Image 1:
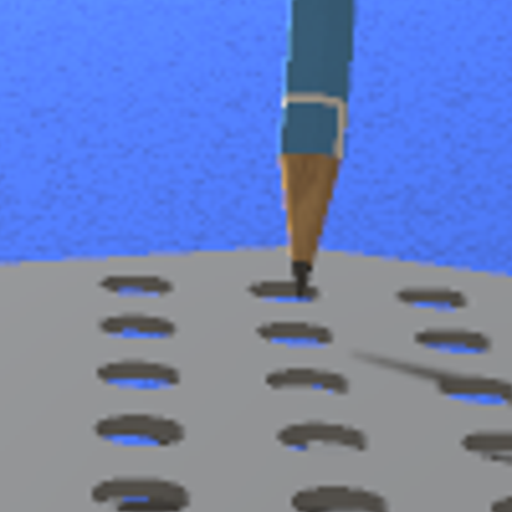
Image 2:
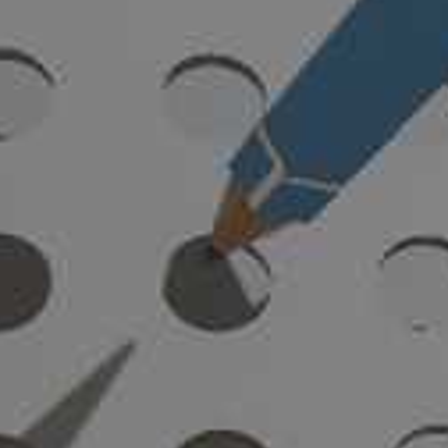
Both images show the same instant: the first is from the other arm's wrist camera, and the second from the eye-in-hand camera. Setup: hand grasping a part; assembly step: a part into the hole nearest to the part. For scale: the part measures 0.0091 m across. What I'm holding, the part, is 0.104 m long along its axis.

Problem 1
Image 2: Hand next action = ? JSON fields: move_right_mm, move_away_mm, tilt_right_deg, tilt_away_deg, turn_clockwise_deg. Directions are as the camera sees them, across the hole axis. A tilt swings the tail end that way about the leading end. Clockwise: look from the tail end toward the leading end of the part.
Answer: {"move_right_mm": 0.7, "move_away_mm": -0.1, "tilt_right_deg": -21, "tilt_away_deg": 3, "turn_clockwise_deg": 0}
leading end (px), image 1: [299, 298]
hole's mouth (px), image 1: [297, 333]
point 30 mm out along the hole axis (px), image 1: [314, 95]
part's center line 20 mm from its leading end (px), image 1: [312, 138]
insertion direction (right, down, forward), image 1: [-0.04, 0.95, 0.30]
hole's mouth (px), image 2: [217, 282]
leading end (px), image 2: [207, 258]
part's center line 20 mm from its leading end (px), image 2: [292, 162]
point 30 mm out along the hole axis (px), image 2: [207, 109]
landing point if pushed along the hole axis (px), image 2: [209, 281]
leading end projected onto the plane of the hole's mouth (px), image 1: [297, 335]
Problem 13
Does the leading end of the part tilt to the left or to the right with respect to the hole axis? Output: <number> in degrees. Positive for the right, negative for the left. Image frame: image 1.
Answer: 0
